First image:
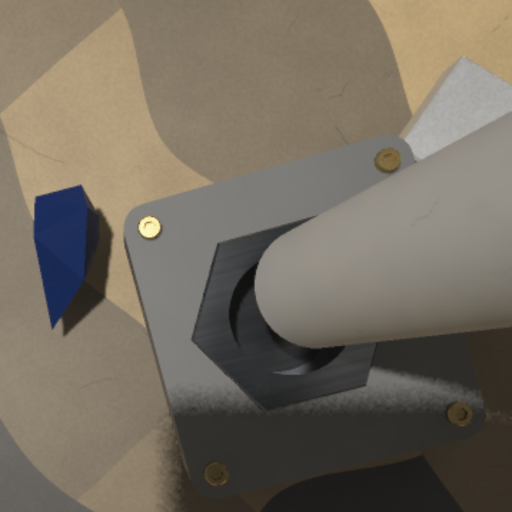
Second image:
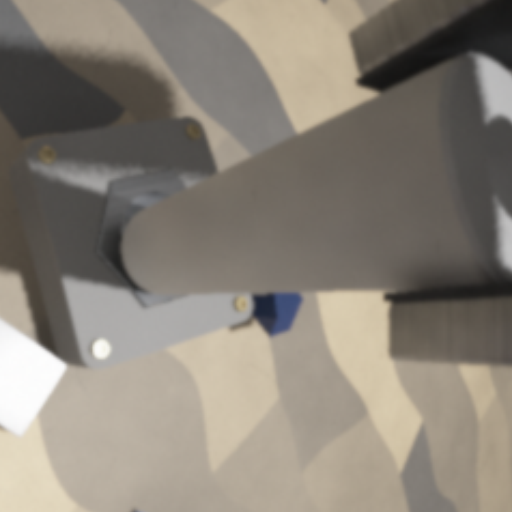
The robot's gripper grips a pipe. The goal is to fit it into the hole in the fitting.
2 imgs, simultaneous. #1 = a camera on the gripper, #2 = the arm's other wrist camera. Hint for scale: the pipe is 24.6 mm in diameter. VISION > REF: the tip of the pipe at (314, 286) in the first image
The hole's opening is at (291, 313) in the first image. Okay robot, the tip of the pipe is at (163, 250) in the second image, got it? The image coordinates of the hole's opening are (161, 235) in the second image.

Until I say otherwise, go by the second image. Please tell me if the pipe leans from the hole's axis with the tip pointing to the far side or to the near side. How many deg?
10° to the far side

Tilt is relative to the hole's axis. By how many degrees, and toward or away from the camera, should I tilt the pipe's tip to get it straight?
10 degrees, toward the camera.

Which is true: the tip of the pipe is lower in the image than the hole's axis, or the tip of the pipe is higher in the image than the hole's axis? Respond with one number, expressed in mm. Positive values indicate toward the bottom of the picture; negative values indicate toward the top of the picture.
3.9

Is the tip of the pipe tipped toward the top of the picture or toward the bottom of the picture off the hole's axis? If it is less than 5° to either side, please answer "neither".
neither

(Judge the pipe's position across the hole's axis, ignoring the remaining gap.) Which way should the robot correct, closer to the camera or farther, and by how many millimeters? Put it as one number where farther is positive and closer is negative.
+4.4 mm

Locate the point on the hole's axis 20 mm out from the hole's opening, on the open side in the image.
(200, 223)

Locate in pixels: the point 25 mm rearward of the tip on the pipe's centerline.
(201, 240)

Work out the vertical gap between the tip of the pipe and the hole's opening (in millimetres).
6.0

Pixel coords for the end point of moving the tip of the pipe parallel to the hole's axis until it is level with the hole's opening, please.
(153, 252)

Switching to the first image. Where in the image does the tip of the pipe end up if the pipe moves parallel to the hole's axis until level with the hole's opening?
(306, 289)

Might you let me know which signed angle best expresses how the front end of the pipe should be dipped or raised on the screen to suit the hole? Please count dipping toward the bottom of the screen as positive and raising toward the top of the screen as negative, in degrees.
-3°

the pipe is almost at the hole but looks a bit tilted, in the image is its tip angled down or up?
its tip is angled down.

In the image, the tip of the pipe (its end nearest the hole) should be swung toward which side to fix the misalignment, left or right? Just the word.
right

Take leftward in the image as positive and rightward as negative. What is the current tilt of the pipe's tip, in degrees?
10°
